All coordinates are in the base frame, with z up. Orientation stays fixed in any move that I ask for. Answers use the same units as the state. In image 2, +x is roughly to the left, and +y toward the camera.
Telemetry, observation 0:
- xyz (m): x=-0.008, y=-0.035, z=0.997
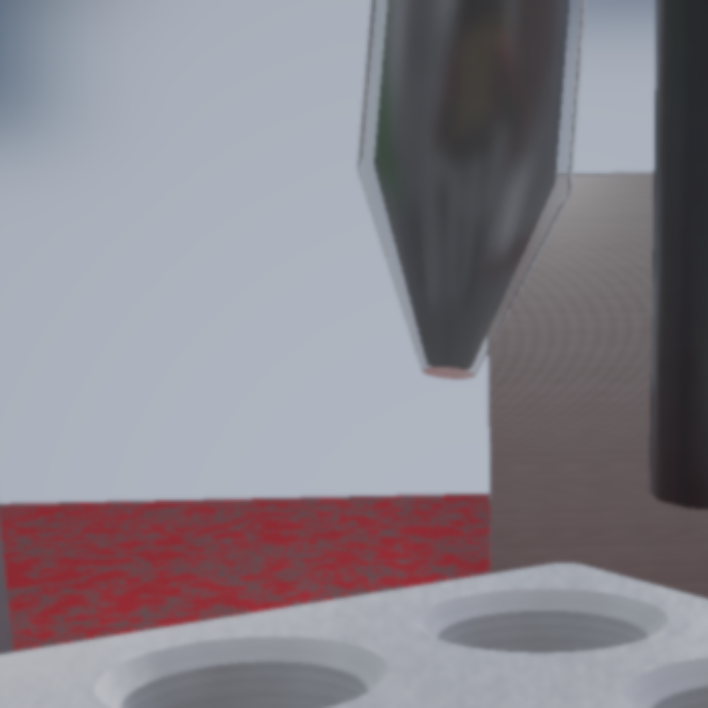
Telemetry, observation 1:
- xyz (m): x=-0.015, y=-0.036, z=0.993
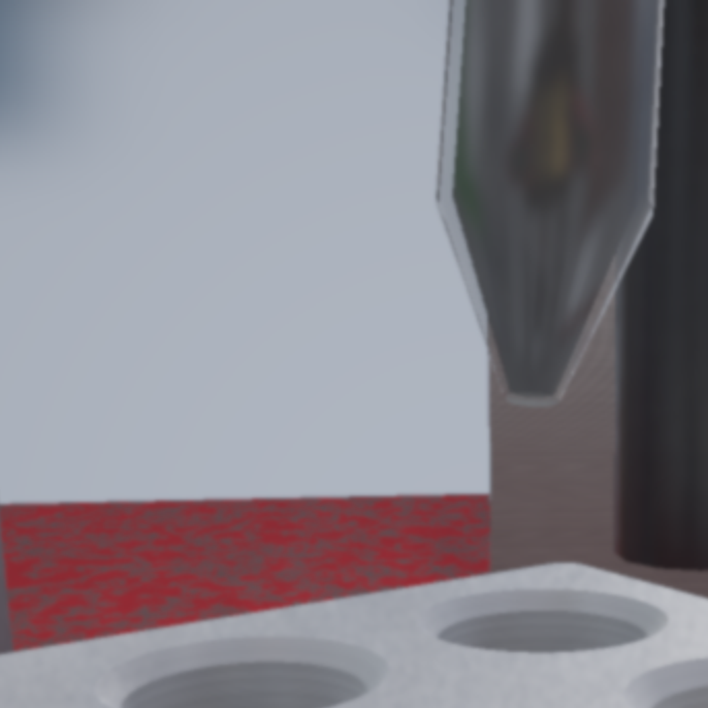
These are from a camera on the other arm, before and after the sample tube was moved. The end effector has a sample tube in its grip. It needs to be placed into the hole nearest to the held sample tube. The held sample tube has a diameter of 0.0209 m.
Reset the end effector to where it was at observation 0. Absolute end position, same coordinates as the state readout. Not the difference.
x=-0.008, y=-0.035, z=0.997
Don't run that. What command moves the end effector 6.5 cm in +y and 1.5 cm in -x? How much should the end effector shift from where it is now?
x=-0.015, y=0.065, z=0.000
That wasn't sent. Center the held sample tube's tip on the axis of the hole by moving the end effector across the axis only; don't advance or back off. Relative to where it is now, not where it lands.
x=0.000, y=-0.005, z=0.000
